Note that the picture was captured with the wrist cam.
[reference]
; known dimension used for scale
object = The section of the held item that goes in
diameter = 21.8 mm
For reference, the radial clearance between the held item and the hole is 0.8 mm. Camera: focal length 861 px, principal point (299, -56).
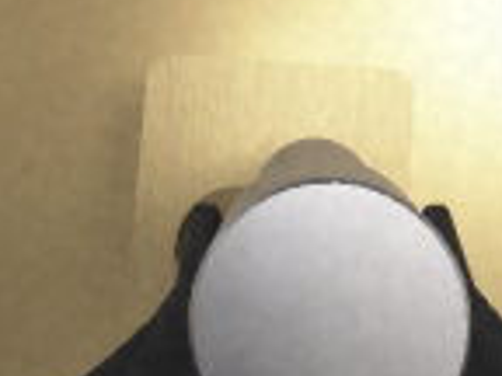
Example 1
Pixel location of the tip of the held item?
(314, 199)
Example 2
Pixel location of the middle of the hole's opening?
(237, 250)
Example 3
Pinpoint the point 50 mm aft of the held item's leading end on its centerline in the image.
(321, 256)
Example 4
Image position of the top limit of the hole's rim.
(238, 185)
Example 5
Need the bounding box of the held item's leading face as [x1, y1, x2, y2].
[254, 137, 375, 262]
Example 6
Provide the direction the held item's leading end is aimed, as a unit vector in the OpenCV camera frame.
[0.00, 0.15, 0.99]
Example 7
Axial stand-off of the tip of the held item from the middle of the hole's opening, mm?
Can't tell exactly when looking along the axis: probably 3 to 21 mm. A look from the side would help.
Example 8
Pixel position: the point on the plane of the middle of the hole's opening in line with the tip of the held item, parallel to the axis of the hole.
(313, 194)
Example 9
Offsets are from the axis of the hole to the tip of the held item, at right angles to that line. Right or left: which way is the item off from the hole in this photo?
It's off to the right.
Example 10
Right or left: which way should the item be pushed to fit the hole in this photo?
It should be pushed to the left.
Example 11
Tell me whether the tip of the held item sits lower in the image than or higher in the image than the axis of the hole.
Higher
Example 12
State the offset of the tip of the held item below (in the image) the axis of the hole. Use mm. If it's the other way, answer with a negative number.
-10.2
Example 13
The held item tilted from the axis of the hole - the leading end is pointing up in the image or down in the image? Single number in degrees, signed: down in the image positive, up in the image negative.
-1
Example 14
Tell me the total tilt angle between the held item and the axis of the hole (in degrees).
1°
